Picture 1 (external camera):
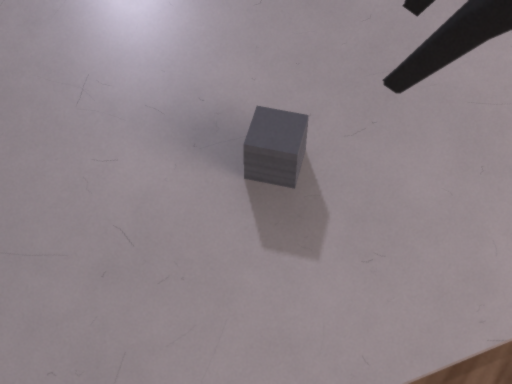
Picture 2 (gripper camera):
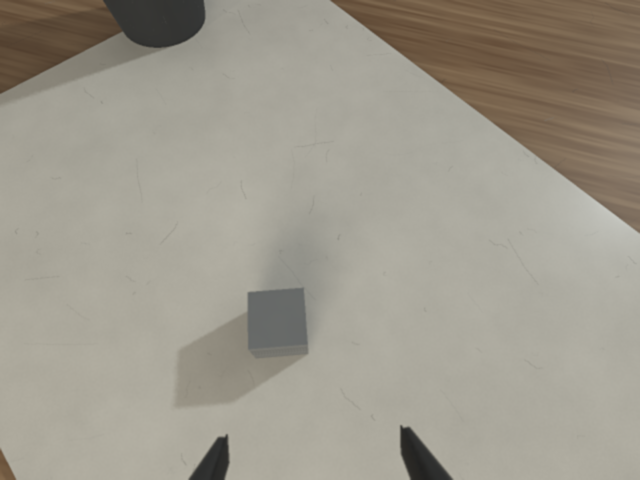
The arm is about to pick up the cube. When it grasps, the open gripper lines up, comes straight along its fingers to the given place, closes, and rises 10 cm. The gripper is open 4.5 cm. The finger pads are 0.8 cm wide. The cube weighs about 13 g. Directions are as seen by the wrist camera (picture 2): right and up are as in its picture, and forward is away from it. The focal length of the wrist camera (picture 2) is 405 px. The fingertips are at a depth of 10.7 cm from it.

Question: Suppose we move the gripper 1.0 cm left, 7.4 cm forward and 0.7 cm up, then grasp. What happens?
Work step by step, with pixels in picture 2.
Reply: Open fingertips: [244, 347] and [346, 342]
Their height above the table: 0.8 cm
Way in: clear.
The fingers overlap it by 1.5 cm from their tips.
Width at the pads: 2.4 cm
Once gripped, the pads press on it head-on.
Weight: about 13 g
Center of mass: [279, 324]
The pads can hold that.
Answer: It's held firmly, and lifts cleanly.

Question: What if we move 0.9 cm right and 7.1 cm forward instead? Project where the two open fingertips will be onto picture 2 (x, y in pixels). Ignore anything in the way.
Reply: [285, 365] and [388, 360]

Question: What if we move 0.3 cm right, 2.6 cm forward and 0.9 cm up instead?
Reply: [257, 380] and [394, 373]
